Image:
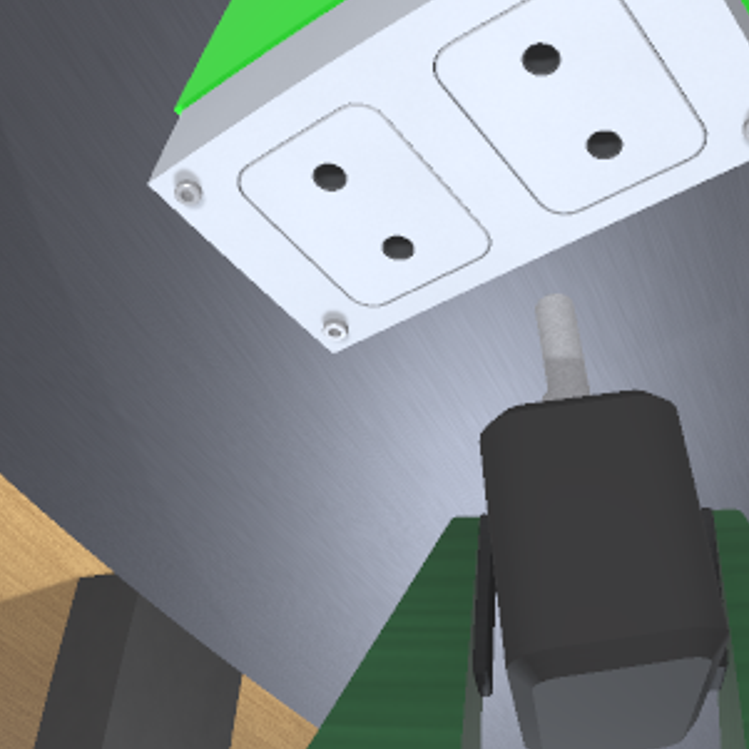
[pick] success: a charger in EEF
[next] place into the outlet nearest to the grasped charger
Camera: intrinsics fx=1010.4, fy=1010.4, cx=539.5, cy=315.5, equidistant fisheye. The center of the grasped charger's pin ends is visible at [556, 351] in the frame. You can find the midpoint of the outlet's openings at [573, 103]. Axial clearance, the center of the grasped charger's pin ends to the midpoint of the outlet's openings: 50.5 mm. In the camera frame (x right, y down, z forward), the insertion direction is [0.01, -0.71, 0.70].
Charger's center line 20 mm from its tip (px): [580, 498]
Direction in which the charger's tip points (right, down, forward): [-0.13, -0.78, 0.61]
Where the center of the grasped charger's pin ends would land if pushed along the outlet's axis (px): [555, 114]
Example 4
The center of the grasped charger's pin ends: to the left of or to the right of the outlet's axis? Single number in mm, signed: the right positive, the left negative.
-3.0
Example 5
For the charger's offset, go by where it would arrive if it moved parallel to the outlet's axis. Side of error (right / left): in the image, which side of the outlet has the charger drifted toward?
Left
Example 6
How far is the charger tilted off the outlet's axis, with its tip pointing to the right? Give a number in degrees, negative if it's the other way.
-8
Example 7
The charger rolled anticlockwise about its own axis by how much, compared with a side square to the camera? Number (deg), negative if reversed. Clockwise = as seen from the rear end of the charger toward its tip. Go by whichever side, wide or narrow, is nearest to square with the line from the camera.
-4
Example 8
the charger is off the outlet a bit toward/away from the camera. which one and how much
away, 2.0 mm
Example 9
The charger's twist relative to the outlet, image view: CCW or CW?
CW
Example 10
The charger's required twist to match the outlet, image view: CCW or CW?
CCW
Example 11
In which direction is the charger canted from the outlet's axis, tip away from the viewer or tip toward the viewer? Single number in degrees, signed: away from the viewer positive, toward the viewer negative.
-7
